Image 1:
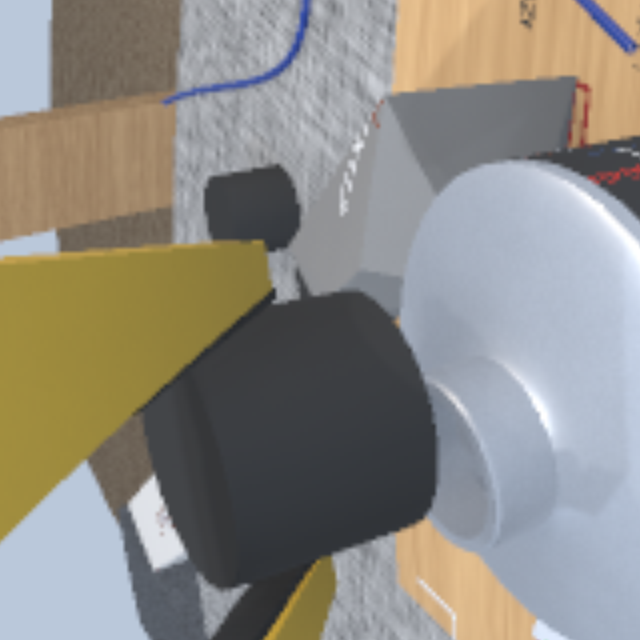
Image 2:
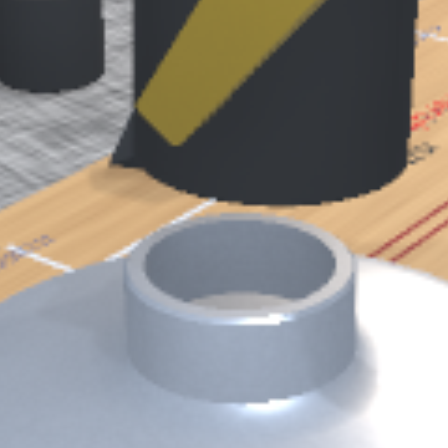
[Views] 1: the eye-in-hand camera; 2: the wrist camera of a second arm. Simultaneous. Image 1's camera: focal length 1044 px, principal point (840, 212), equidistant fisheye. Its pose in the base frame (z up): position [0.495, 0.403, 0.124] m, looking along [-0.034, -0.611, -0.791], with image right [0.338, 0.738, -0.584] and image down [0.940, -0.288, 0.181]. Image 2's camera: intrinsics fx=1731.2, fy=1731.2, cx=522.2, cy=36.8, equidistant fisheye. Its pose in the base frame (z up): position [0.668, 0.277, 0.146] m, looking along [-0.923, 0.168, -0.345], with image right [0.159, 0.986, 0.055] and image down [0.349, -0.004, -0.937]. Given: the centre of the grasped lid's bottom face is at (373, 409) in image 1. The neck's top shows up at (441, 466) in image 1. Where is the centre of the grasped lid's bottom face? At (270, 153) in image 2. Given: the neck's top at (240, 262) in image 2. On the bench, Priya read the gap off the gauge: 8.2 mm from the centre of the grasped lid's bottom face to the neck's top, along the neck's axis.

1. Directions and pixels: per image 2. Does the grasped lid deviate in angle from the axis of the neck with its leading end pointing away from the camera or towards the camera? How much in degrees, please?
Towards, 3 degrees
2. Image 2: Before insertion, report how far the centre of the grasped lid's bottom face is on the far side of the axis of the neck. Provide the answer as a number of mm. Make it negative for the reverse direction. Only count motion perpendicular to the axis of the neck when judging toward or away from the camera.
10.0
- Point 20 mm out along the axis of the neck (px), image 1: (311, 518)
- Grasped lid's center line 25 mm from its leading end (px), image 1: (192, 458)
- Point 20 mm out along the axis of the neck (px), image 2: (238, 87)
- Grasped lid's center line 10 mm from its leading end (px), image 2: (273, 66)
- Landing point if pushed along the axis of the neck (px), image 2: (270, 220)
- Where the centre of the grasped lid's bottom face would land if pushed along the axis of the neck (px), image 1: (426, 391)
